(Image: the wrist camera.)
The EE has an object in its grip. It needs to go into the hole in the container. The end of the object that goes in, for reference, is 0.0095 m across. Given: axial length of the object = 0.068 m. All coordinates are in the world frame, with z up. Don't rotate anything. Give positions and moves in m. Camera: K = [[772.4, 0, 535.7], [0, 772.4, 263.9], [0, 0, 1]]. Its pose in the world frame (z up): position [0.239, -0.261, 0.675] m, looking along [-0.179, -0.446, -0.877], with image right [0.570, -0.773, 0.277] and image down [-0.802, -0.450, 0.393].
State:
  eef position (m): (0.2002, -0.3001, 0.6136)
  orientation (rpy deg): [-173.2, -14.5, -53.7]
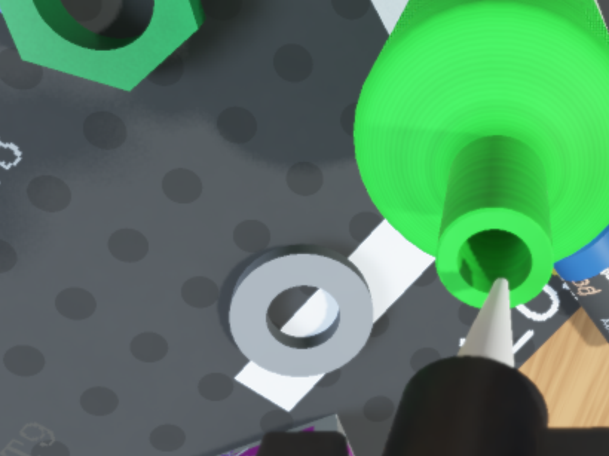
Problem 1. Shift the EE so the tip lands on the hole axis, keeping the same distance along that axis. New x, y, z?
(0.2018, -0.2978, 0.6137)
